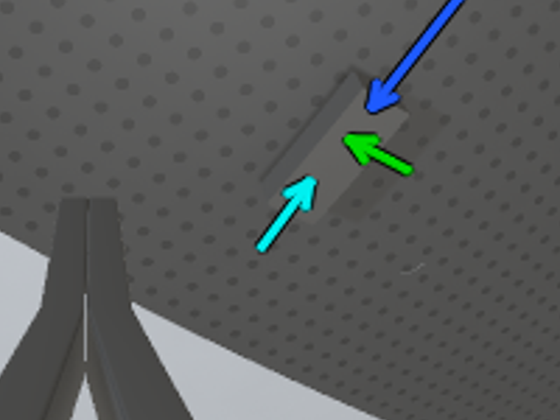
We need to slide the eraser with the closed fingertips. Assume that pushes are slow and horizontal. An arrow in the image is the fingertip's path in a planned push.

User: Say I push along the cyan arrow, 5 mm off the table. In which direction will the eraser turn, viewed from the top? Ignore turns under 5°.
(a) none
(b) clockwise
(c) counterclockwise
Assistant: a
